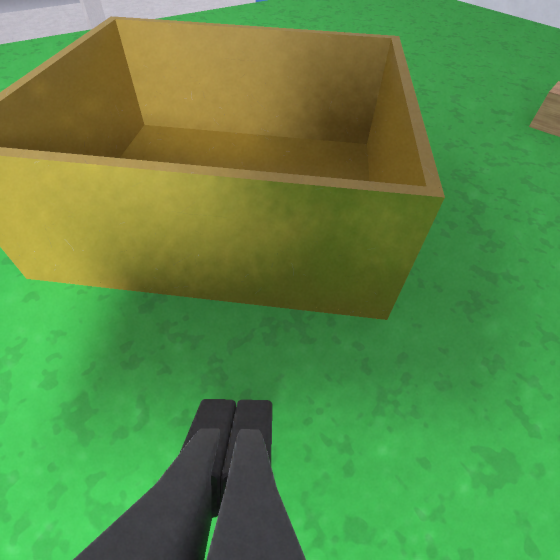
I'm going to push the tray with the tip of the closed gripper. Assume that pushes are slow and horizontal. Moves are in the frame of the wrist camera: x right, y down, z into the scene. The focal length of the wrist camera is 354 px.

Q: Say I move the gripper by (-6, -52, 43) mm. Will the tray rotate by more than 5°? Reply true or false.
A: false

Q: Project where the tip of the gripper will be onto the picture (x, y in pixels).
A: (233, 246)

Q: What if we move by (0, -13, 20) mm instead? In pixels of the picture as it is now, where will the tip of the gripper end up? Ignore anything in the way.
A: (243, 353)

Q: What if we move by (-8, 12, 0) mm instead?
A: (207, 457)

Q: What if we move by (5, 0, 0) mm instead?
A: (254, 415)

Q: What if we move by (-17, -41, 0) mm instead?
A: (177, 270)
